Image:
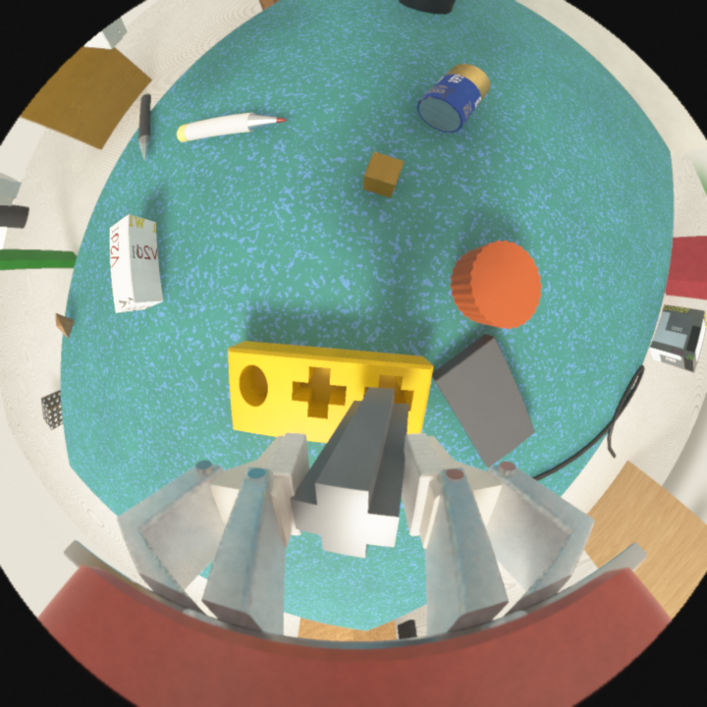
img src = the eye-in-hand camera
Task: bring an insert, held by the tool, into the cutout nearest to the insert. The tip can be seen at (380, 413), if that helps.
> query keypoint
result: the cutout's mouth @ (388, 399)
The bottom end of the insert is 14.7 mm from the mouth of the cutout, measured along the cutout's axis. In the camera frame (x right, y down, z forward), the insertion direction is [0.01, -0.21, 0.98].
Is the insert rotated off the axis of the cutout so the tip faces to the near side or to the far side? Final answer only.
far side
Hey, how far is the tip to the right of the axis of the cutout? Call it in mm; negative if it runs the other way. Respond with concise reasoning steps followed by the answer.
Tip at (380, 413), cutout at (388, 399)
Gap along the axis ≈ 14.7 mm
Pushed straight in, it lands at (378, 402)
Its miss has a component of 10.2 px left
Scale that way ≈ 1.82 px/mm
Offset = 10.2 / 1.82 = 5.6 mm
Answer: -5.6
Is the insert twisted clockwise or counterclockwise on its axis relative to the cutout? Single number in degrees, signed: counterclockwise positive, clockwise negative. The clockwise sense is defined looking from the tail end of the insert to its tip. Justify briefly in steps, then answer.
Across its tip, its midline runs from (354, 411) to (408, 415)
Matched to the cutout, that would run from (354, 409) to (407, 417)
So it's rolled about 5° counterclockwise
Answer: +5
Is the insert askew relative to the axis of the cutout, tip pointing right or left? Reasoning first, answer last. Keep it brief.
Tip at (380, 413)
50 mm back along its center line: (360, 474)
If it were straight, that would be at (393, 478)
The difference has a component of 30.7 px left
At about 3.09 px/mm, that's 30.7 / 3.09 = 9.9 mm
Its tail end leans asin(9.9 / 50) = 11° that way, so its tip points right
Answer: right
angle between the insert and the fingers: 12°
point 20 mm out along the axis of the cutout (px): (392, 415)
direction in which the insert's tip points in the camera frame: [0.22, -0.19, 0.96]
